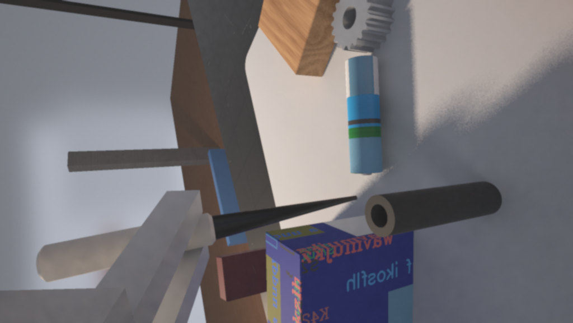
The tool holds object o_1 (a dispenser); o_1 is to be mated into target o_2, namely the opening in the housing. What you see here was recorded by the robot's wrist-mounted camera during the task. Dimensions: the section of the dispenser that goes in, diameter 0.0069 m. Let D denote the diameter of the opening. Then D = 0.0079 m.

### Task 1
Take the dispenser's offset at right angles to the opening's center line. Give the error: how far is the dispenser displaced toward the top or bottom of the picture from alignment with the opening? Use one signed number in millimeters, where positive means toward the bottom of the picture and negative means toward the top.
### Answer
-7.0 mm
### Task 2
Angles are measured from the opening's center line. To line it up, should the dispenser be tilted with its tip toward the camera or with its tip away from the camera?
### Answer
Tilt it 10° with its tip away from the camera.
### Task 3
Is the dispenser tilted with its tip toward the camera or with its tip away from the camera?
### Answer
It's tilted 10° with its tip toward the camera.
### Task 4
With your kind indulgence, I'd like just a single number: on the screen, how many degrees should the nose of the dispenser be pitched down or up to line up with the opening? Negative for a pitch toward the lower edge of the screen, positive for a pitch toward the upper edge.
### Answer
-4°
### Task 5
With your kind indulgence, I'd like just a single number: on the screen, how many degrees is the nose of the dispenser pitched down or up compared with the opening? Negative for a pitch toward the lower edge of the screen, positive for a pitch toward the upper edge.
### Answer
+4°
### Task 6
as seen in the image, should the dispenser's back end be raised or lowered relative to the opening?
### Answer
it should be raised.
